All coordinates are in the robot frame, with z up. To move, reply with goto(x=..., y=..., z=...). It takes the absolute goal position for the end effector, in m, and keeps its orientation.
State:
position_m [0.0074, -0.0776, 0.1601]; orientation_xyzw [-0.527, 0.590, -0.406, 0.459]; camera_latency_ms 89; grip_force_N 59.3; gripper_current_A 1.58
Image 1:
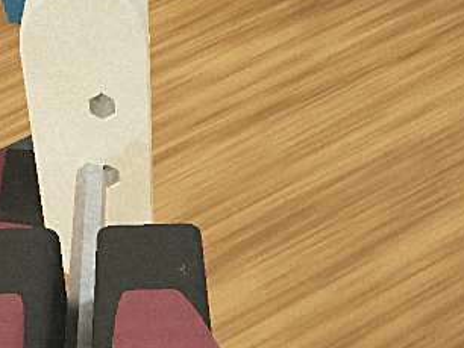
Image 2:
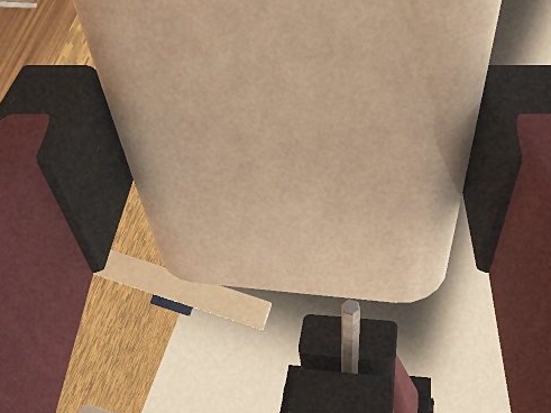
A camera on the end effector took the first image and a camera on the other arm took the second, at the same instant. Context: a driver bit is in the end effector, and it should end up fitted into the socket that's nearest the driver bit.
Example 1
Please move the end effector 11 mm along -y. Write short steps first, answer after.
Now at [0.0074, -0.0776, 0.1601]
Move by [0.0000, -0.0110, 0.0000]
x: 0.0074 + 0.0000 = 0.0074
y: -0.0776 - 0.0110 = -0.0886
z: 0.1601 + 0.0000 = 0.1601
=> goto(x=0.0074, y=-0.0886, z=0.1601)
